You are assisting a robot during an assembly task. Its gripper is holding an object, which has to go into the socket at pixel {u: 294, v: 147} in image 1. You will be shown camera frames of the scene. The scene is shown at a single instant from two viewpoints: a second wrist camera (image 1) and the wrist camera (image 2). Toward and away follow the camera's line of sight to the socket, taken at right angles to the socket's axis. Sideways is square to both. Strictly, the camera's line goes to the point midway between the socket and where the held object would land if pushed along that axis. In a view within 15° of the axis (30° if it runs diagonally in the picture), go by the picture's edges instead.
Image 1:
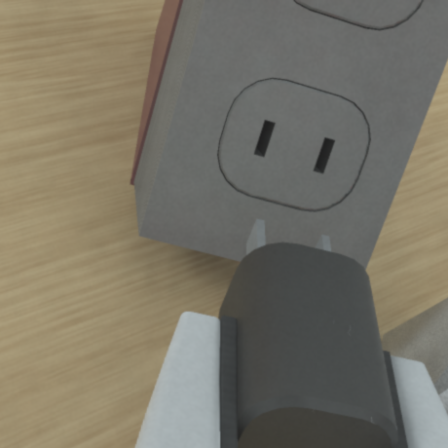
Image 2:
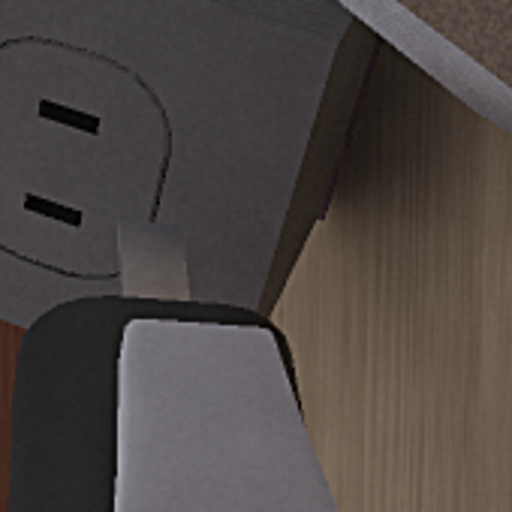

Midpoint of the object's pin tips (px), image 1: [287, 238]
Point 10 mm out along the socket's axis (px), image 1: [305, 158]
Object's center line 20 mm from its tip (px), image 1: [293, 313]
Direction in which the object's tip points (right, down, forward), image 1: [0.03, -0.68, 0.73]
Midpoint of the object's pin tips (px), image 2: [140, 274]
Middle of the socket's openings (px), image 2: [60, 164]
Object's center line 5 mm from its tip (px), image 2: [142, 306]
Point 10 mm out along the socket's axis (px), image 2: [26, 209]
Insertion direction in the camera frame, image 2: [0.40, -0.58, 0.70]
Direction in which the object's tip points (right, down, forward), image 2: [0.03, -0.68, 0.73]
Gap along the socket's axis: 14.4 mm
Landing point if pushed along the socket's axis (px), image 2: [183, 203]
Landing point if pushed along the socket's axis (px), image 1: [273, 216]

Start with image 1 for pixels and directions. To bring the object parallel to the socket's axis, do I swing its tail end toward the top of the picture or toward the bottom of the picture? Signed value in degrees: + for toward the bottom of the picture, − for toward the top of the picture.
-21

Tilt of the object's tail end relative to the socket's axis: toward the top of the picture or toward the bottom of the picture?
Down

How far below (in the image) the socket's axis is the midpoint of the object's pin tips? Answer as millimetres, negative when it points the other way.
14.2
